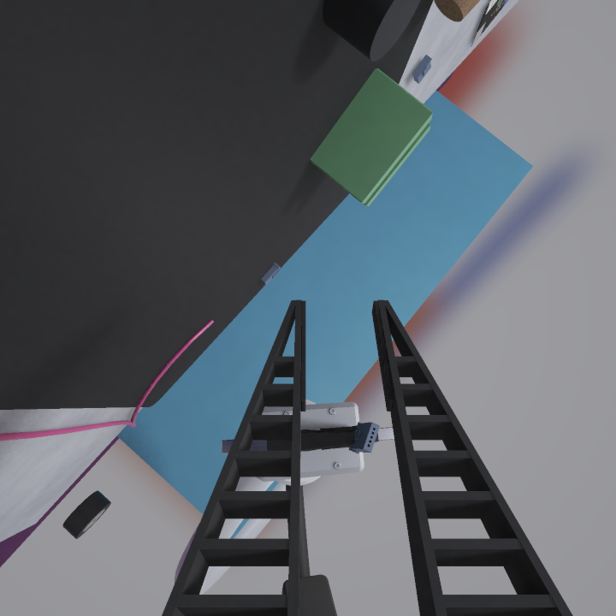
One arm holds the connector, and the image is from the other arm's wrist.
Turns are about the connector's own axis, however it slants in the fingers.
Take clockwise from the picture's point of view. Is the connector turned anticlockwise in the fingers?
no

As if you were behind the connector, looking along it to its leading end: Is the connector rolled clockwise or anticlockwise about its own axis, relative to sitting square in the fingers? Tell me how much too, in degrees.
anticlockwise, 27°

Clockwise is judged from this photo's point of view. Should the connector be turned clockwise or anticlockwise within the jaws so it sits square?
anticlockwise
